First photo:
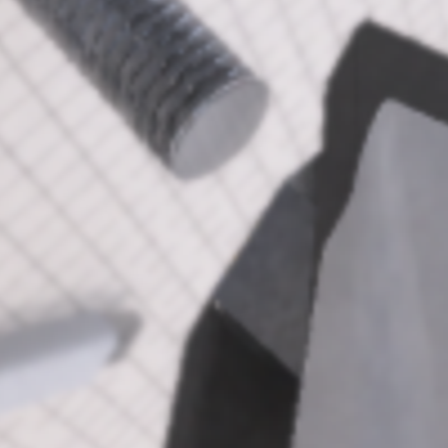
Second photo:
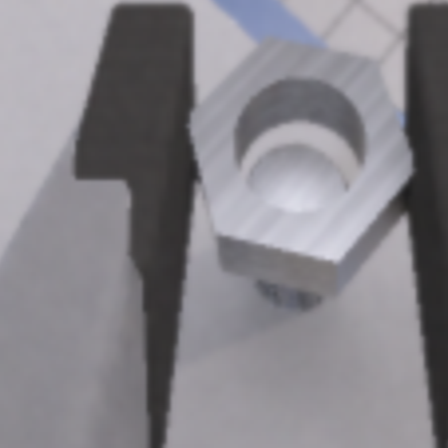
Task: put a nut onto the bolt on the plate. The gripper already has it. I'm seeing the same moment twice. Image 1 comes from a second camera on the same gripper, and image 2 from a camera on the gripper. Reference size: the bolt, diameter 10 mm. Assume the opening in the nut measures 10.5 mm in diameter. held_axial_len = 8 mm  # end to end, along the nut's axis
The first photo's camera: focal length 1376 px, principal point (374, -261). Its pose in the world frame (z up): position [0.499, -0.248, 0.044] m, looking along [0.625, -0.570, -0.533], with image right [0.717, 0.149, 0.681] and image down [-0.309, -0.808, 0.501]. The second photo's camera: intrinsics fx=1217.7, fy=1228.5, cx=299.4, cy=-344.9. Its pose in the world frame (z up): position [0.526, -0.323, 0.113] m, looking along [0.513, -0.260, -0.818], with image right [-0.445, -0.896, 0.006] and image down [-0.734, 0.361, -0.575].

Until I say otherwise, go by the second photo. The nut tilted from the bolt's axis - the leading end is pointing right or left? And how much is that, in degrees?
0 degrees
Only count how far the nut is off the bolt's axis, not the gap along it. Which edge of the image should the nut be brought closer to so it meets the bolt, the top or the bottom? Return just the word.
top
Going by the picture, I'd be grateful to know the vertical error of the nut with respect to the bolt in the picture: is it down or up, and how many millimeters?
Down, 0.6 mm
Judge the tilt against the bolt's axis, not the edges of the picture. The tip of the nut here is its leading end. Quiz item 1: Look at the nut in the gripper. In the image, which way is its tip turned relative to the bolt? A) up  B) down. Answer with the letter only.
B
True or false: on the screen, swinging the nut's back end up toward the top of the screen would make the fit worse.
True
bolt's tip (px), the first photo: (223, 132)
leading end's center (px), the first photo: (293, 219)
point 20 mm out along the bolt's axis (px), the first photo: (406, 324)
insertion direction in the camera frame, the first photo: [-0.68, -0.50, 0.53]
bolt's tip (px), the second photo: (295, 199)
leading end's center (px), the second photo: (299, 184)
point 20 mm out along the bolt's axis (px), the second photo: (296, 143)
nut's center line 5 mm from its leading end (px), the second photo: (299, 159)
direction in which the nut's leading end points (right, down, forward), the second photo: [0.00, 0.70, 0.72]
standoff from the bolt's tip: 9.0 mm
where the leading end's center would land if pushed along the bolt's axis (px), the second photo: (299, 207)
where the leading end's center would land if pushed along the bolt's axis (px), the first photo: (215, 137)
